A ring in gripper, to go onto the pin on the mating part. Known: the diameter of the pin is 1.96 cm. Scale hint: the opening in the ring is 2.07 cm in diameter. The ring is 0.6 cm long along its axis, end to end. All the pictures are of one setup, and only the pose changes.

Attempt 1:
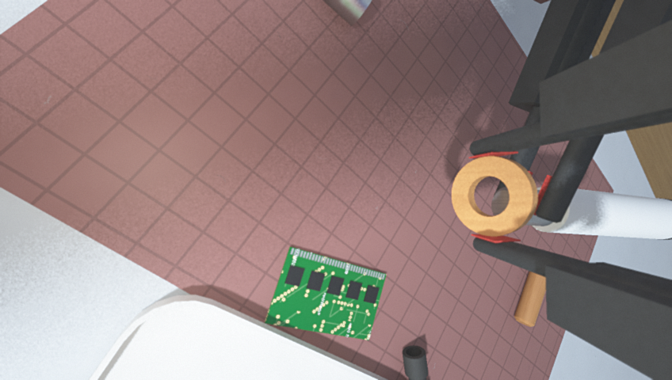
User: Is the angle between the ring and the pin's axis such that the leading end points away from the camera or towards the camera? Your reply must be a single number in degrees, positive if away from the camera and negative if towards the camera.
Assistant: 21.0
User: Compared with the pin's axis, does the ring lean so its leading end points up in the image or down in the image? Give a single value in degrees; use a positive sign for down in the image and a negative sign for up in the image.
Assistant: -5.8
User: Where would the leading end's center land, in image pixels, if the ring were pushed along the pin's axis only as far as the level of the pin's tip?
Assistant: (505, 196)

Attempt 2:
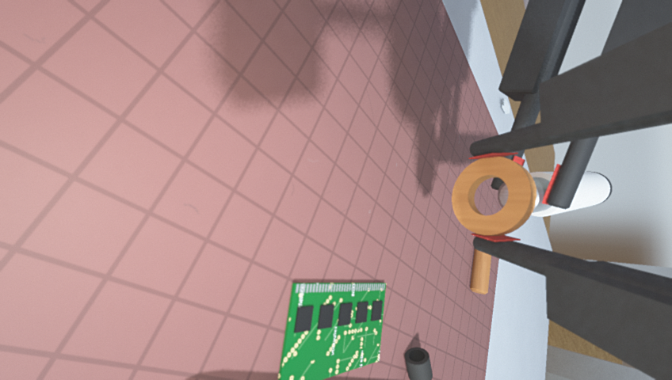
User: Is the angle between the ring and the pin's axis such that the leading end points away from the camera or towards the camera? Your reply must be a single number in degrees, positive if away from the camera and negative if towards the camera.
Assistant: -1.4
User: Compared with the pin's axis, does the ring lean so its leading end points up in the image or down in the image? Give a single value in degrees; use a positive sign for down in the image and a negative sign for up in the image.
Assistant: 12.7
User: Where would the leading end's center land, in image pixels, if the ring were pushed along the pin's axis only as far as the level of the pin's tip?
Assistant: (501, 196)

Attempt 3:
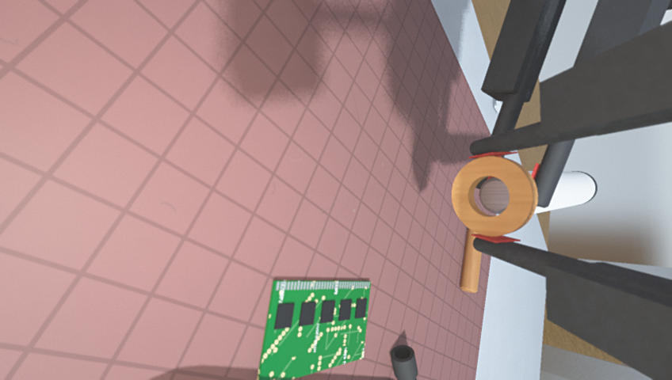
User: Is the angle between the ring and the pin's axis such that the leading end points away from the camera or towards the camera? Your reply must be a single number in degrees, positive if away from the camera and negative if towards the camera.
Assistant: 0.0
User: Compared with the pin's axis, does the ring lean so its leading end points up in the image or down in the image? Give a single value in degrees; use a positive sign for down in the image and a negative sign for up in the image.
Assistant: 0.0
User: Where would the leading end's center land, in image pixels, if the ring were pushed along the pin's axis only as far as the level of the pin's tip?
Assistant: (495, 195)

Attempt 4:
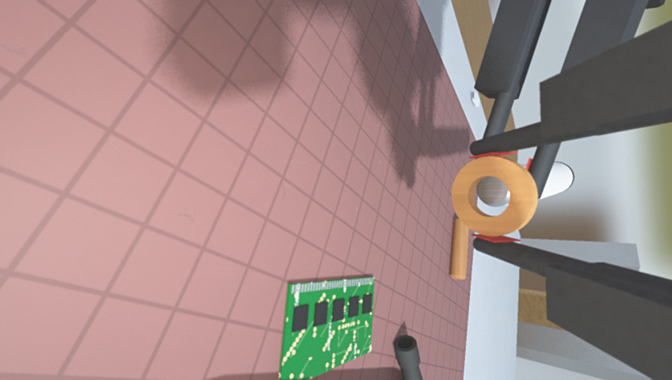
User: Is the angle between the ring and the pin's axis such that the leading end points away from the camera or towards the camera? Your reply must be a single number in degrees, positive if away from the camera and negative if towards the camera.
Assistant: -4.1
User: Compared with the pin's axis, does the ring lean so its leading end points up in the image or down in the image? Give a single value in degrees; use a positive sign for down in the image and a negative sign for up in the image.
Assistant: 3.6
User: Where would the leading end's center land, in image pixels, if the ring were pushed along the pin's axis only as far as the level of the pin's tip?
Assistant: (501, 194)

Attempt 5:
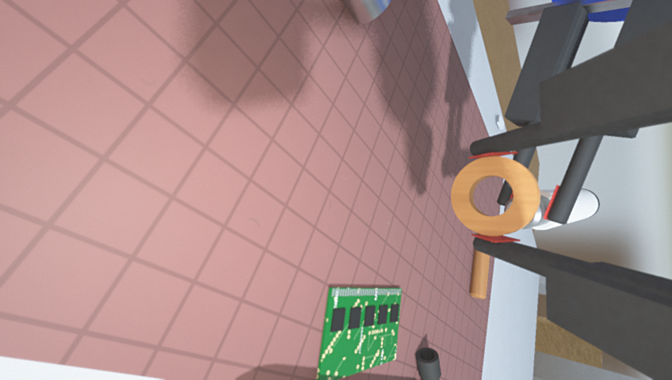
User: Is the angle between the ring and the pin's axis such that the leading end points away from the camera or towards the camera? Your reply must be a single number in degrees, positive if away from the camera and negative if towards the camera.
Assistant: 7.5
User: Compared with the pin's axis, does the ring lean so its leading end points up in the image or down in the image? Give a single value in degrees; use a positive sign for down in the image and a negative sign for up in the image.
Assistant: 3.2
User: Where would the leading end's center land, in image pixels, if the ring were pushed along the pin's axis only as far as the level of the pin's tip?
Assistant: (518, 194)

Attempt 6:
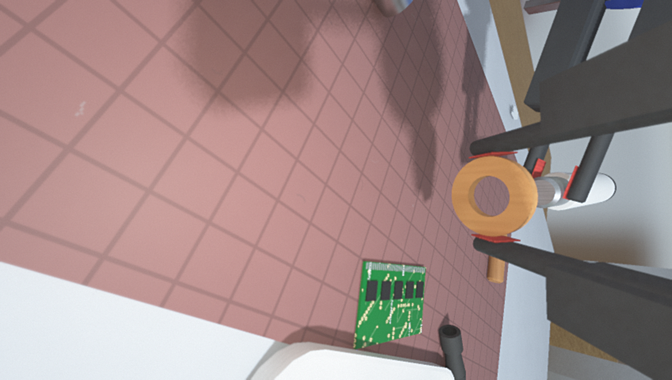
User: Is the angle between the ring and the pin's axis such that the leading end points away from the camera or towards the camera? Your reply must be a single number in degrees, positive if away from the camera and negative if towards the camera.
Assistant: -0.6
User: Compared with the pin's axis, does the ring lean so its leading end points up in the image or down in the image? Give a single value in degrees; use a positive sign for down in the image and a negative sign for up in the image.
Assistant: -0.4
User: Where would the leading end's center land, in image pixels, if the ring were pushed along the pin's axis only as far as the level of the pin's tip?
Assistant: (534, 192)

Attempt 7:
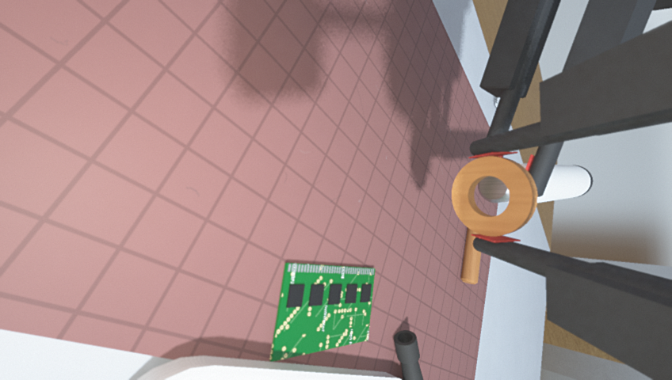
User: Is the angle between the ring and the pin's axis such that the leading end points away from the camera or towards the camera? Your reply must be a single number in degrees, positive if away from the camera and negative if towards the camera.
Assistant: 0.0
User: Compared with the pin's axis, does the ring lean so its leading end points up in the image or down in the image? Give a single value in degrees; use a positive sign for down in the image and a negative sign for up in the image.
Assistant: 0.0
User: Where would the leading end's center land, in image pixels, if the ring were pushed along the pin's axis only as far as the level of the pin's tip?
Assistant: (503, 194)

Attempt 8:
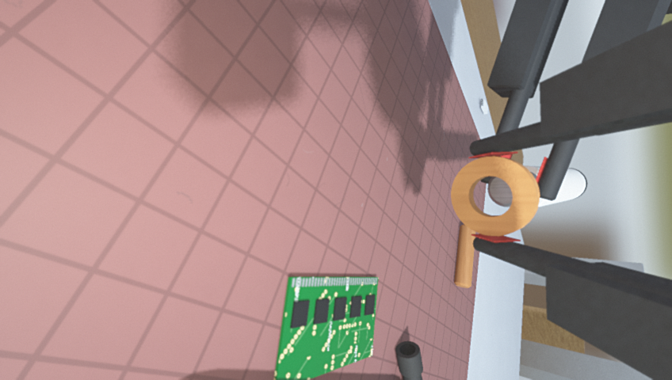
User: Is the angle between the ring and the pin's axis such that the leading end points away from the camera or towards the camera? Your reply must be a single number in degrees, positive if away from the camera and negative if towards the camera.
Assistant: 2.4
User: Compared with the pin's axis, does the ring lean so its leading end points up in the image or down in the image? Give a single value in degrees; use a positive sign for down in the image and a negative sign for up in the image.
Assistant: -2.0
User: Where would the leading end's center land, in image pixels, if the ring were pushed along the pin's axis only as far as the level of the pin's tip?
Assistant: (499, 194)
